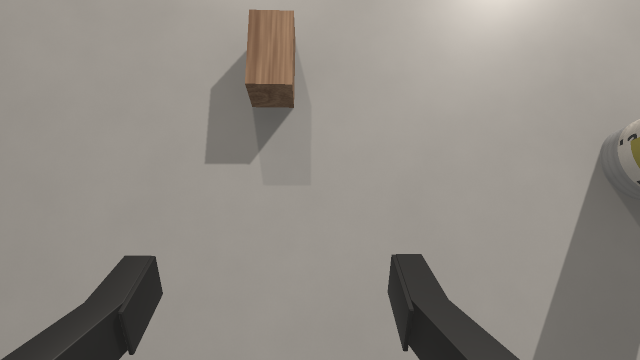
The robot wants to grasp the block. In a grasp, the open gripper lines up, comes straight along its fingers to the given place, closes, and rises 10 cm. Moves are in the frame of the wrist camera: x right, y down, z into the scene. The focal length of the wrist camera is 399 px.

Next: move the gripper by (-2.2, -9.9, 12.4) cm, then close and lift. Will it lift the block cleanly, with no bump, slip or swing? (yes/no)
yes
